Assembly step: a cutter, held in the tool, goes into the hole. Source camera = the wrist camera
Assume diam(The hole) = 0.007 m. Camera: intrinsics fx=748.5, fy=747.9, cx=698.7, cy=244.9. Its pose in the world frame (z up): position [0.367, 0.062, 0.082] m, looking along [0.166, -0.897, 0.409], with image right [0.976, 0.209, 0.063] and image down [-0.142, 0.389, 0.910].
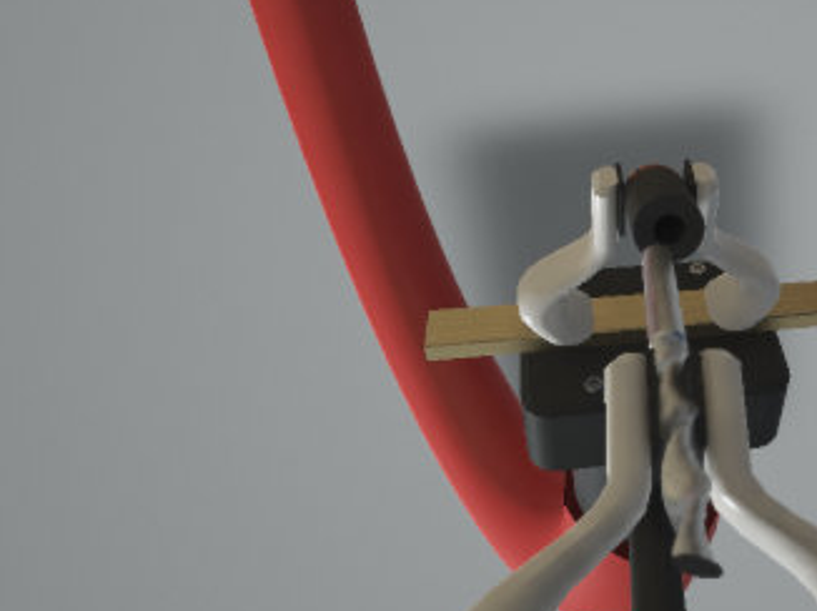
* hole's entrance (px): (669, 229)
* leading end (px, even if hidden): (656, 257)
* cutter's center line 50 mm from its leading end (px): (674, 393)
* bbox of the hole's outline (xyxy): [653, 214, 685, 244]
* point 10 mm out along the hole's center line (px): (676, 247)
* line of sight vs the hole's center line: 22°
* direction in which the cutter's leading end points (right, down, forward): [-0.10, -0.38, 0.92]
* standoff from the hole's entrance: 6.3 mm
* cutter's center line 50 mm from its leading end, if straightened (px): (703, 389)

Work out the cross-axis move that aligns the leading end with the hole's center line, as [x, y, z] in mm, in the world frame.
[3.9, 0.0, -3.2]

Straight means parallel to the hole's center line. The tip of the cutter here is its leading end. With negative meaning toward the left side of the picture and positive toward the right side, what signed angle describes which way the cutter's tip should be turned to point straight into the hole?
-5°

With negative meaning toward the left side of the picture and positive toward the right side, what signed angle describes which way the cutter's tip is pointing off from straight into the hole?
+5°

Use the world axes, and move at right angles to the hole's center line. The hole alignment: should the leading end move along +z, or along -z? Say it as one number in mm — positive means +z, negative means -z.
-3.2

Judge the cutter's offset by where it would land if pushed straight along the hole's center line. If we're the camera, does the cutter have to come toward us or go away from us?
toward us

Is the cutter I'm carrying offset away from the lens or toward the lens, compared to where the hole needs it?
It's offset away from the lens.

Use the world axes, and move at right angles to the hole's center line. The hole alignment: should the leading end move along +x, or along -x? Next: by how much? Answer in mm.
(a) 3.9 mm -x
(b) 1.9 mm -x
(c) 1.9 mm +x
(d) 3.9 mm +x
d
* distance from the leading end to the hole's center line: 5.0 mm
